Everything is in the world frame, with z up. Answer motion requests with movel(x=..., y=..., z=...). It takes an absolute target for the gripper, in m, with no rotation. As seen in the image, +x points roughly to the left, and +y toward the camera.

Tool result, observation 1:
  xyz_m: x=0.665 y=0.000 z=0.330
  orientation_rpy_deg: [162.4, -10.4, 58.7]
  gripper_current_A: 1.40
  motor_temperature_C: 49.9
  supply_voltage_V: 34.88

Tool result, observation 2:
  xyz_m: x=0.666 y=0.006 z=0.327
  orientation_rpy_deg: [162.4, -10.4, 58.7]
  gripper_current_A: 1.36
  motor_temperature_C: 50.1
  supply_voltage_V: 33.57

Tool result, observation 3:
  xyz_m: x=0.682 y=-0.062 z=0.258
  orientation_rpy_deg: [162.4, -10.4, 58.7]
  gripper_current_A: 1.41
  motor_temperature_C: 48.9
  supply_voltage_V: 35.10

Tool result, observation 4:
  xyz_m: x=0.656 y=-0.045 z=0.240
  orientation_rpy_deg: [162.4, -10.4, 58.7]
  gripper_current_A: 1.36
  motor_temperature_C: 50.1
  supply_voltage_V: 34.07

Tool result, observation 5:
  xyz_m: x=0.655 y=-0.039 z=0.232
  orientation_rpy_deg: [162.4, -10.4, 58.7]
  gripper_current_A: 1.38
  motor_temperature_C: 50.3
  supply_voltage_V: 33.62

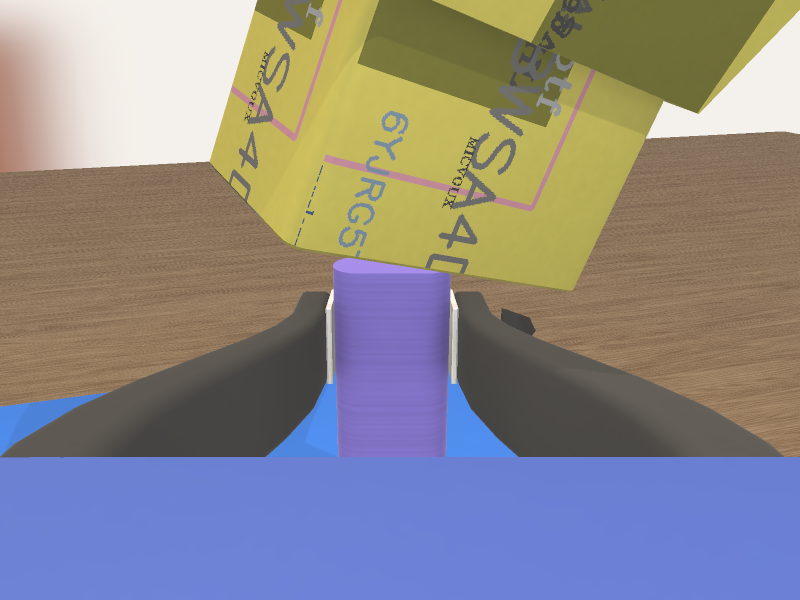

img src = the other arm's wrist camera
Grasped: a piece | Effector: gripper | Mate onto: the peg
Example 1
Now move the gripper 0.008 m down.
movel(x=0.655, y=-0.039, z=0.224)
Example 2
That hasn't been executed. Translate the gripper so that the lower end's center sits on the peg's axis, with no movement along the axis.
movel(x=0.652, y=-0.117, z=0.232)
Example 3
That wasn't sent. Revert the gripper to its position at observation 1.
movel(x=0.665, y=0.000, z=0.330)
